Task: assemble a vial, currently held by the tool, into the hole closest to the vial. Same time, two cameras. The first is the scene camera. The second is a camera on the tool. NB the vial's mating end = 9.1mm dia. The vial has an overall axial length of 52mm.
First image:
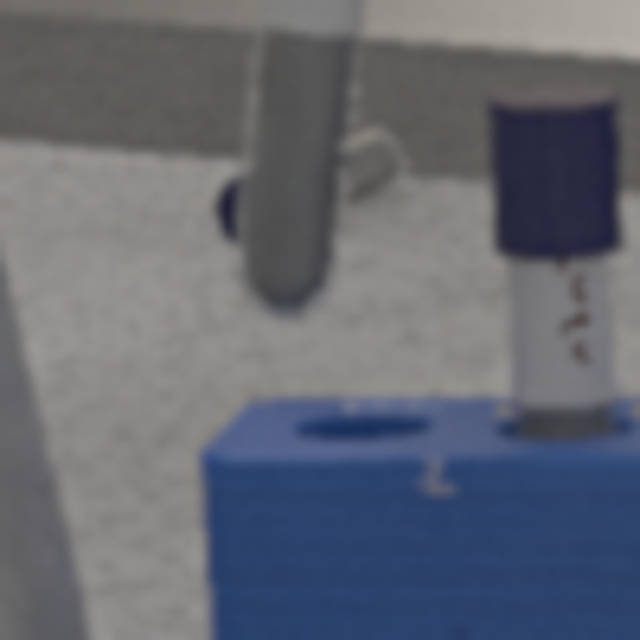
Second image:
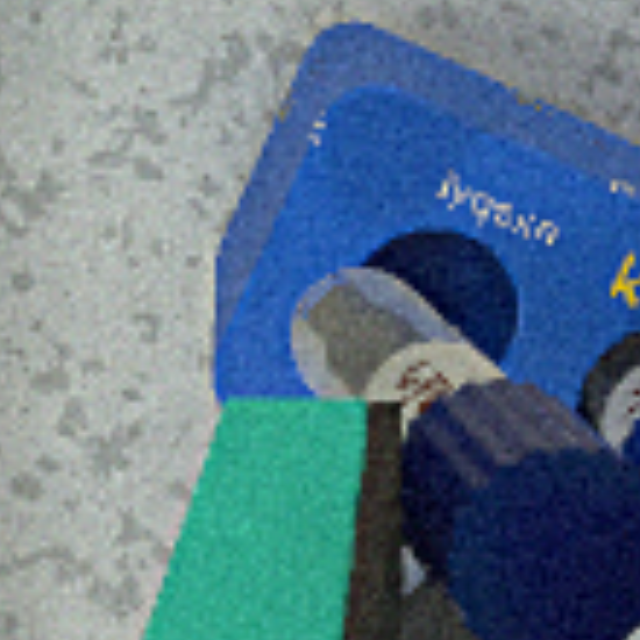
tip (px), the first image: [280, 318]
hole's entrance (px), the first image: [362, 426]
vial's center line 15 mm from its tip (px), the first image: [298, 148]
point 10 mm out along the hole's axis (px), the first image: [356, 314]
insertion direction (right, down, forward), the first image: [0.01, 0.96, 0.29]
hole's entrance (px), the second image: [433, 314]
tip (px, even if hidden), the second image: [347, 322]
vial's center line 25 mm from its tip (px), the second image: [433, 417]
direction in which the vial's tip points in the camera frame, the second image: [-0.26, -0.23, 0.94]
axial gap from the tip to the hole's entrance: 9.8 mm
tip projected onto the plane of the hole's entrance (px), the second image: [341, 291]
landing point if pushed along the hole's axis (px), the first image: [286, 428]

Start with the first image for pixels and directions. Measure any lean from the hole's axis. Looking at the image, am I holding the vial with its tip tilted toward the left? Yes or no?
Yes

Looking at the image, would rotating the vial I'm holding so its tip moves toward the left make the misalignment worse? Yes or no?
Yes
